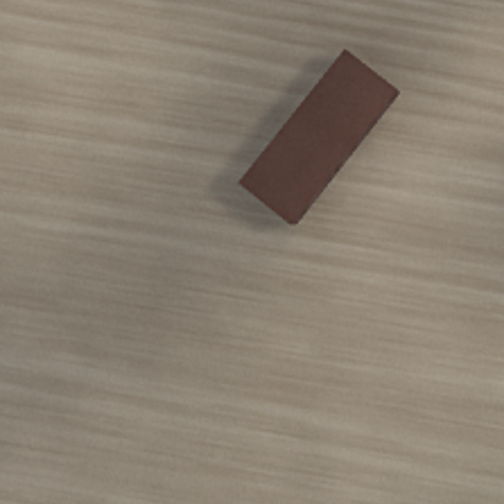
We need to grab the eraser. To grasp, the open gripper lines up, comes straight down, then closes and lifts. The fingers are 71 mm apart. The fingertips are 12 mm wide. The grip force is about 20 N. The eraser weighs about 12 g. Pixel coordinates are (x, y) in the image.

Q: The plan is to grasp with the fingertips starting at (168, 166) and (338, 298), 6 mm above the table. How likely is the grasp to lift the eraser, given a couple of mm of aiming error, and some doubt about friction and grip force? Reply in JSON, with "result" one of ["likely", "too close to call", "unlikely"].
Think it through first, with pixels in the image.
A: Way in: clear.
Between the pads: nothing. They close 4 mm to the side of it.
Answer: {"result": "unlikely"}
